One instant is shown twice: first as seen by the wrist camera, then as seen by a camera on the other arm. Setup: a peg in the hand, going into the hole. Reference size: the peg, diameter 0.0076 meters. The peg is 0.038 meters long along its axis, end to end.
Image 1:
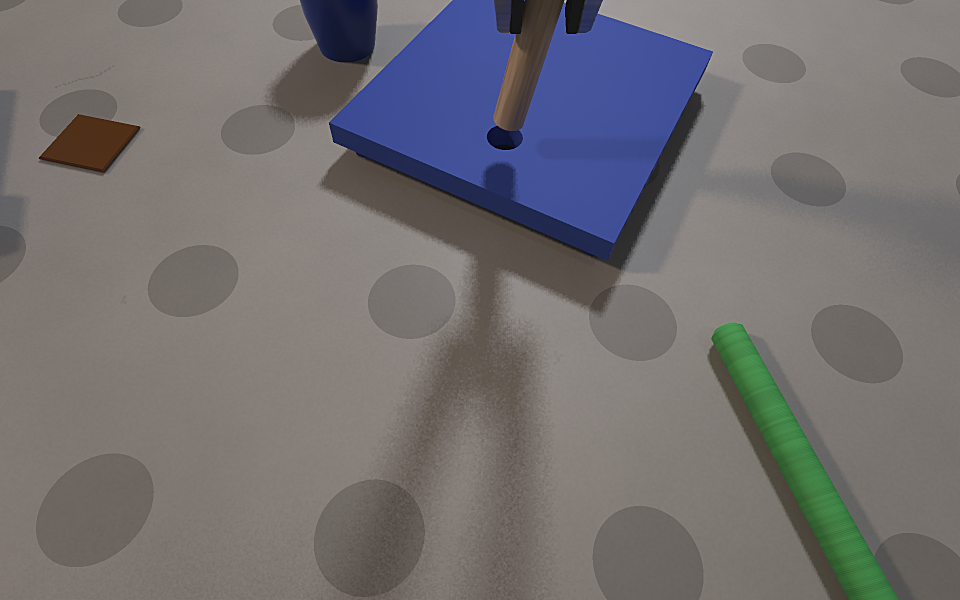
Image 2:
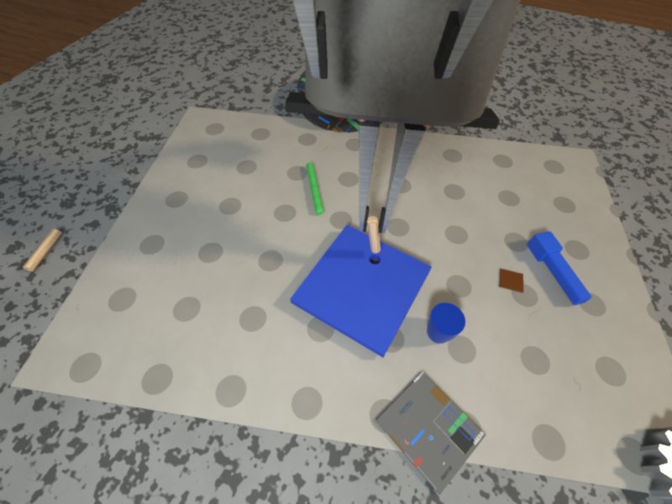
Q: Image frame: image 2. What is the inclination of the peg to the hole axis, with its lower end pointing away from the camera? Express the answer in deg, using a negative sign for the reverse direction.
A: 2
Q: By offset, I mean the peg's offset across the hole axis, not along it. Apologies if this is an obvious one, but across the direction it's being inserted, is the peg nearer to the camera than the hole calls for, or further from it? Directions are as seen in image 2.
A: further
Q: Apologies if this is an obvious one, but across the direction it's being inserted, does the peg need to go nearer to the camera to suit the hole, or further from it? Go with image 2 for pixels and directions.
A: nearer
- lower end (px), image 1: [508, 120]
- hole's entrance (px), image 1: [504, 137]
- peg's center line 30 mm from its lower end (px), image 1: [544, 0]
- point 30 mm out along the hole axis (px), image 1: [515, 29]
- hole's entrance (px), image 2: [374, 259]
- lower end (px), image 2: [375, 249]
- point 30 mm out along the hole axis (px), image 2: [378, 238]
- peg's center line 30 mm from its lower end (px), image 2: [373, 226]
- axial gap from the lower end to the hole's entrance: 9.0 mm
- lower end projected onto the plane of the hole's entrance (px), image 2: [374, 255]
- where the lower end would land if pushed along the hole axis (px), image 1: [505, 148]
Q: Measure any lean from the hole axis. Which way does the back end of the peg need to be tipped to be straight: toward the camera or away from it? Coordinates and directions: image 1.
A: The back end needs to be tipped toward the camera.
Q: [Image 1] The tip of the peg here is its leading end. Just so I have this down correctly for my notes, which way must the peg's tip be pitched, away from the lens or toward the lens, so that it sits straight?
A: Away
